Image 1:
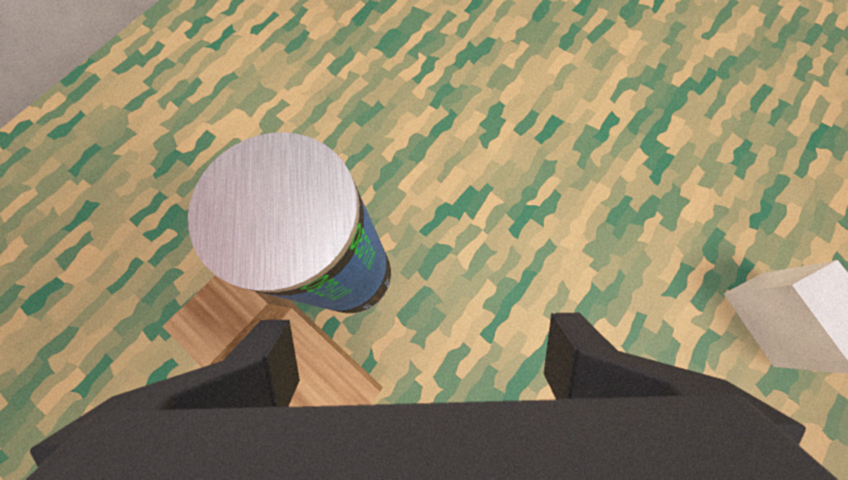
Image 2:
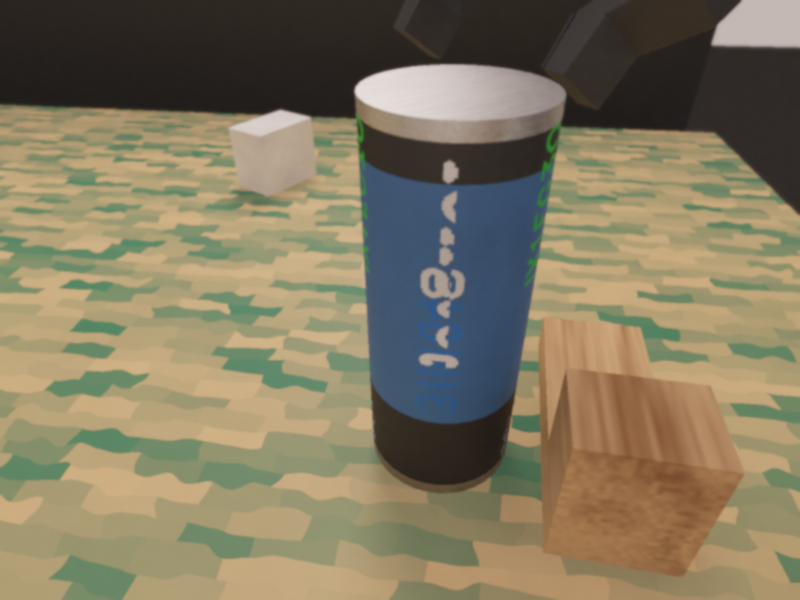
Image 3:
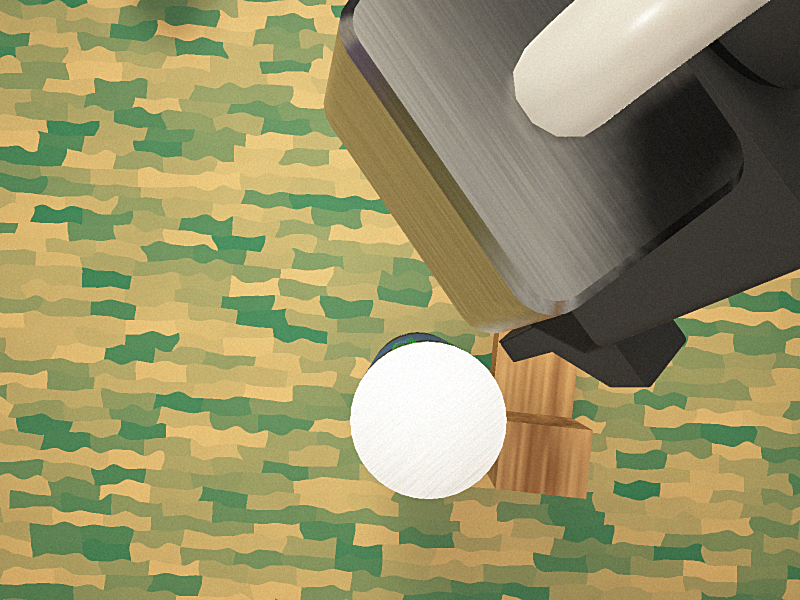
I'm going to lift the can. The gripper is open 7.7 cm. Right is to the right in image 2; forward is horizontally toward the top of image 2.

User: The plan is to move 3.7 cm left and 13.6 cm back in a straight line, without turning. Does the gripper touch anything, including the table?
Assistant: Yes.
